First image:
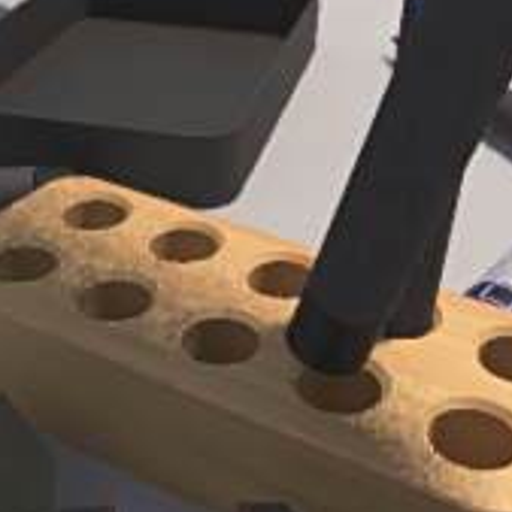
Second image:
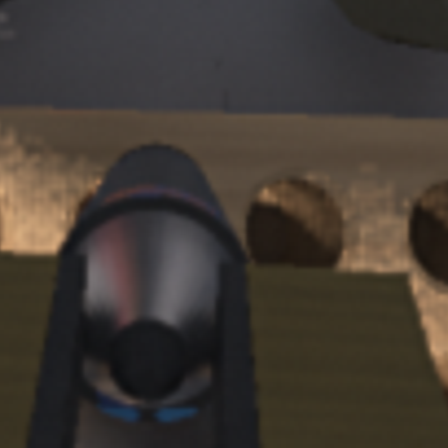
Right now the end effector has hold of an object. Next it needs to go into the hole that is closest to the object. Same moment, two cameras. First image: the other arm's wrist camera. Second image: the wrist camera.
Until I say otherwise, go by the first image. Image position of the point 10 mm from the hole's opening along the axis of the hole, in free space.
[344, 345]
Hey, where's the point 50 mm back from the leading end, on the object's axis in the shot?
[420, 141]
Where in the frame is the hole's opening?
[339, 380]
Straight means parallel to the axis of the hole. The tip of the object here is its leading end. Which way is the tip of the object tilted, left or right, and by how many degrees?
Left, 14.3 degrees
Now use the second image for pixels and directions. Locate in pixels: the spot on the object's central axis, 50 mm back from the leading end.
[154, 227]
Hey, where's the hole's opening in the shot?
[128, 231]
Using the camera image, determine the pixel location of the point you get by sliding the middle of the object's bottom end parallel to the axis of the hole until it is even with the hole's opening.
[141, 198]
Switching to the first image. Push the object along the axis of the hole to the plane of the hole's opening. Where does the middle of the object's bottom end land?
[319, 390]
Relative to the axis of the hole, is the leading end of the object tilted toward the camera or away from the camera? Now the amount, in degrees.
Away, 0.4 deg
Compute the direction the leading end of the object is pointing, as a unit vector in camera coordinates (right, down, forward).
[-0.25, 0.69, 0.68]
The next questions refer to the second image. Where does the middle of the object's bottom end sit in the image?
[155, 198]
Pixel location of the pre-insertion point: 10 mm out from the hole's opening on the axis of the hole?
[140, 232]
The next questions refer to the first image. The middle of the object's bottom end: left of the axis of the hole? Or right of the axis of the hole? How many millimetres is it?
Left, 4.2 mm
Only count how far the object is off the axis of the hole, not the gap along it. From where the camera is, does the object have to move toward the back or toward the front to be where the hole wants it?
back
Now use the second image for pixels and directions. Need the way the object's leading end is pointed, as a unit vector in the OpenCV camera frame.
[0.01, 0.16, 0.99]
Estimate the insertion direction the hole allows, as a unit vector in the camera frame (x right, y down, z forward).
[-0.22, 0.24, 0.95]
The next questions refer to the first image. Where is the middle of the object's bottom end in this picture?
[324, 349]
